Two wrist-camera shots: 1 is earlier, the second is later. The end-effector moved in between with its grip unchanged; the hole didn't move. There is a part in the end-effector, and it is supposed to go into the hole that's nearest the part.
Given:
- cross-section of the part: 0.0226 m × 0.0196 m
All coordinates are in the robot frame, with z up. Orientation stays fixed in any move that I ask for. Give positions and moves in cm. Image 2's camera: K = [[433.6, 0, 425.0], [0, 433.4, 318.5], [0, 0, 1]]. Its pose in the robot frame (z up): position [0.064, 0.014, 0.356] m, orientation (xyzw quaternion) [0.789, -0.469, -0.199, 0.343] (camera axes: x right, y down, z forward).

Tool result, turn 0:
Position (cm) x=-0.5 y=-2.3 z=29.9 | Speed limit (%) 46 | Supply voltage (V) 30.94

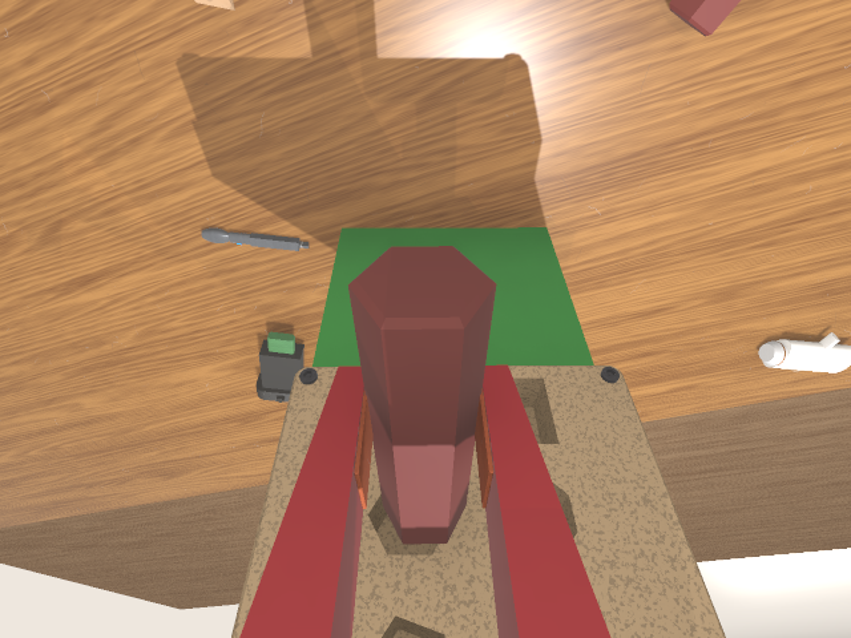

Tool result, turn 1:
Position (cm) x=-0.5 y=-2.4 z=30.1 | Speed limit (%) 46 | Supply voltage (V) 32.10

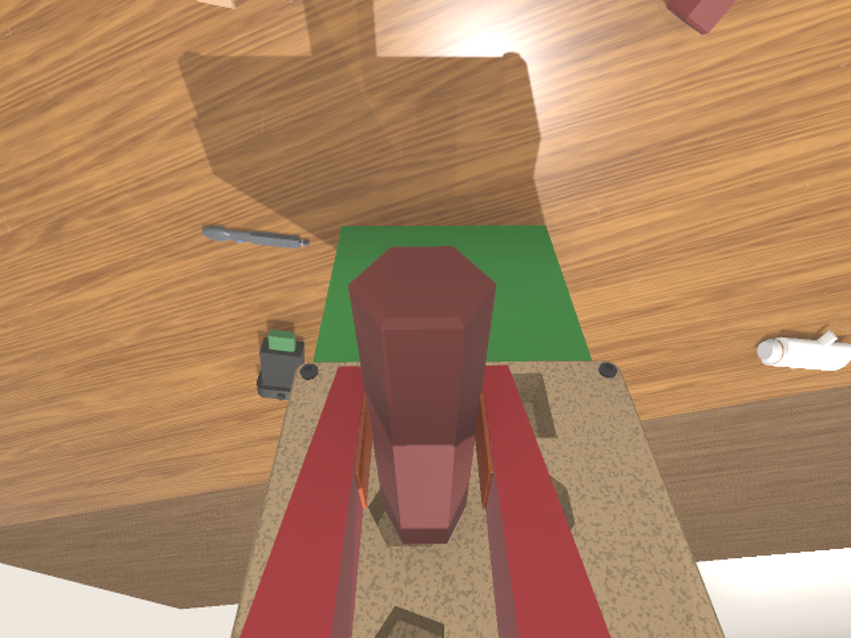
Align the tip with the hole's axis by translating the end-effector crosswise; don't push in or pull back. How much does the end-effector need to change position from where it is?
x=-0.2 y=0.4 z=-0.1
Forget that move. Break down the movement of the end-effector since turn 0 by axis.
x=0.0 y=-0.1 z=0.2
